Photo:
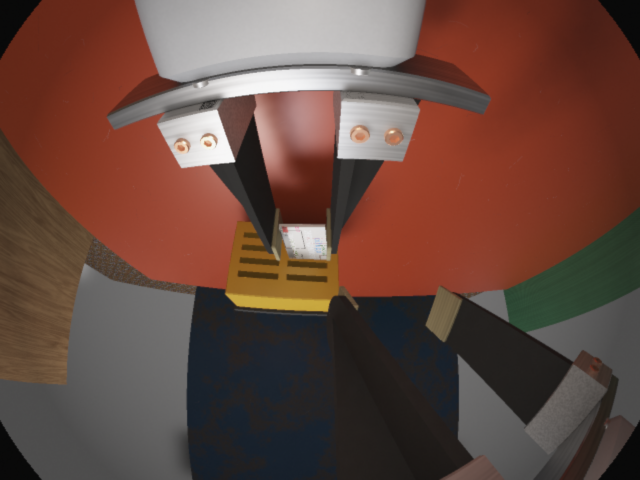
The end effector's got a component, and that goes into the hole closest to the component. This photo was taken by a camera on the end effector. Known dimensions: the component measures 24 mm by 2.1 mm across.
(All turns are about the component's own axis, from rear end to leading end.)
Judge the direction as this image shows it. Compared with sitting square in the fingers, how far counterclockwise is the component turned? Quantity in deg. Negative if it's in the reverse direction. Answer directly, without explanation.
-4.0
